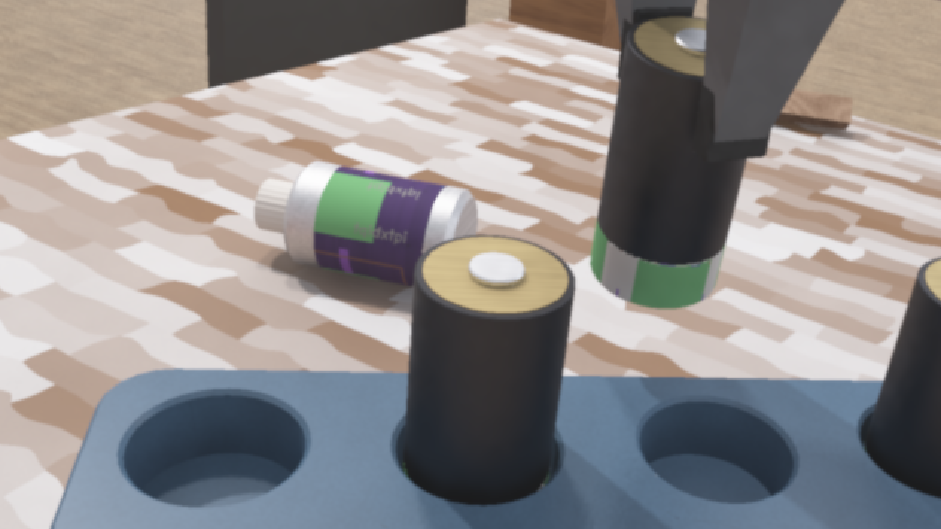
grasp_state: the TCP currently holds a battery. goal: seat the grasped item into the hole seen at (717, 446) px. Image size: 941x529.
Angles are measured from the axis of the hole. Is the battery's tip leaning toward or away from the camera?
It's leaning away from the camera.
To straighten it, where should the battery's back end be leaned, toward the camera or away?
It should be leaned away from the camera.
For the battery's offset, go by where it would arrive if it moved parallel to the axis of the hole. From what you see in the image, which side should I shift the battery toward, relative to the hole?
The right
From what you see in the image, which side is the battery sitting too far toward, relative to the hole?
The left
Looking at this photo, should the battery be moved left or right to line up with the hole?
It should be moved right.
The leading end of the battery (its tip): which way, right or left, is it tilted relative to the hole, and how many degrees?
Left, 2°
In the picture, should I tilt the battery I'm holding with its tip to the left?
No
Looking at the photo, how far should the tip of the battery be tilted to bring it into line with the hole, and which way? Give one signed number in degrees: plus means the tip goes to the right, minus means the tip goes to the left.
2°
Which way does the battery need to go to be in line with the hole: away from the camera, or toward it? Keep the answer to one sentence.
It needs to go toward the camera.
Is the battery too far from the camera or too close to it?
Too far from the camera, by 30.1 mm.
